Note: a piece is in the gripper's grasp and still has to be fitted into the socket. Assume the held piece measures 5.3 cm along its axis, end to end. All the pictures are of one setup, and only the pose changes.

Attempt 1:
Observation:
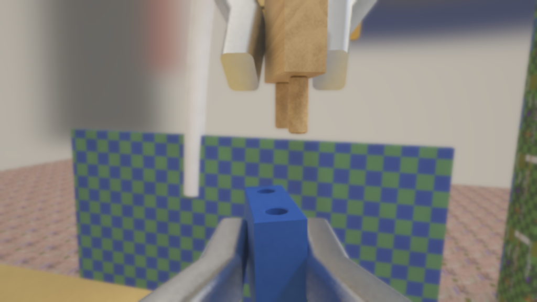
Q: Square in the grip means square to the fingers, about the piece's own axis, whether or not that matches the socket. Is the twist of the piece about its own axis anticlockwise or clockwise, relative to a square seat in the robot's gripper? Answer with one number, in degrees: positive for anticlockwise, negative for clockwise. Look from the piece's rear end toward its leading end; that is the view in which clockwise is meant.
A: 18
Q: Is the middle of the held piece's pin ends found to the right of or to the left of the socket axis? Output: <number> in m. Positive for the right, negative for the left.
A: 0.0063
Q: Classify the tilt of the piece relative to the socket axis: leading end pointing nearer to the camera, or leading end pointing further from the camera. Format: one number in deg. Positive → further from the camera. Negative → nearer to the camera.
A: 0
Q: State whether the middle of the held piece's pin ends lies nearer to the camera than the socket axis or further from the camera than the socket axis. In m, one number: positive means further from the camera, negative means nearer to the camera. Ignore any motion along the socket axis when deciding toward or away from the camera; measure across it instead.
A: 0.0009
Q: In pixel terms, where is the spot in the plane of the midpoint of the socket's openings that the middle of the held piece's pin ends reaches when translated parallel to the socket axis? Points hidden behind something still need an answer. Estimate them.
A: (290, 198)
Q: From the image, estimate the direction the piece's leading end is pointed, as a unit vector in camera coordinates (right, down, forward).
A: [0.00, 0.99, 0.14]
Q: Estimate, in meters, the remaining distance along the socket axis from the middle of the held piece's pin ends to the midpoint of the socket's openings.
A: 0.0219 m

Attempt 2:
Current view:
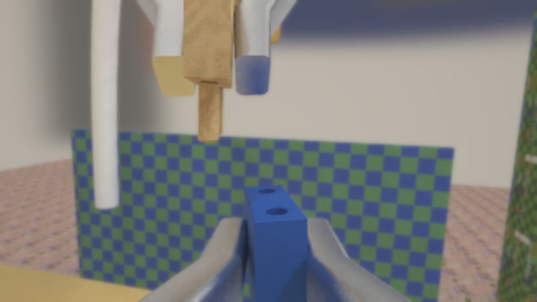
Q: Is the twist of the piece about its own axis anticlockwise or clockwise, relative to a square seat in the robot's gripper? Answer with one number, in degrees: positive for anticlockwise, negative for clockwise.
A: 0
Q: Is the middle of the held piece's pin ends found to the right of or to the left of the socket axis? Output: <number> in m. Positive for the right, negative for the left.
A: -0.0175
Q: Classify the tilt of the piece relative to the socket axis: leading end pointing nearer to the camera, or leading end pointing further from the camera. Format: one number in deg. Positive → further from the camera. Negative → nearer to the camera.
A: 0
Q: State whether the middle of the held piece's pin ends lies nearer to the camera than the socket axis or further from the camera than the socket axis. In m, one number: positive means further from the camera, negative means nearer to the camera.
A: -0.0016
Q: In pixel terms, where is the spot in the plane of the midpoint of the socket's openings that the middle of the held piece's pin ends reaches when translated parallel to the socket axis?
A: (214, 203)
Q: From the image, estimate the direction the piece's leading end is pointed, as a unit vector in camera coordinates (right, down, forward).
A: [-0.04, 0.99, 0.14]
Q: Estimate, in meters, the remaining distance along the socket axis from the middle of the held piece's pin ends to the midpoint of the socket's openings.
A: 0.0207 m

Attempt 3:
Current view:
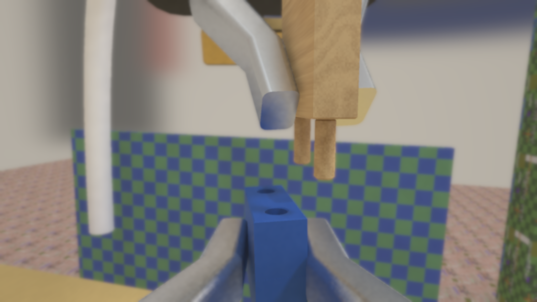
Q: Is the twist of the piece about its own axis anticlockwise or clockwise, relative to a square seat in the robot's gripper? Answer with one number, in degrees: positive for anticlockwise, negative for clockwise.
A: 0
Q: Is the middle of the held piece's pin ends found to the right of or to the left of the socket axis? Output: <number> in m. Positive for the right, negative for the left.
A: 0.0127
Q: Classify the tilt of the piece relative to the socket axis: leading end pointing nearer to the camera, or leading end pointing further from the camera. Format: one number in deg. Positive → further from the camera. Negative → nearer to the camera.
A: 0
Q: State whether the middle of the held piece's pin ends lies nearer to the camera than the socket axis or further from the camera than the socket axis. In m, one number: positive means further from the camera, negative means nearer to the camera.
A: -0.0058
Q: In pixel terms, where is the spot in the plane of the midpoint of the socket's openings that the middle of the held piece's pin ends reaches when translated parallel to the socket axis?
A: (311, 205)
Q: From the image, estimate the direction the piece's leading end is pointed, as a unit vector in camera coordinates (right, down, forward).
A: [0.00, 0.99, 0.14]
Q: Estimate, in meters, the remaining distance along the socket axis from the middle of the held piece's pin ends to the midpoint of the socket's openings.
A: 0.0108 m
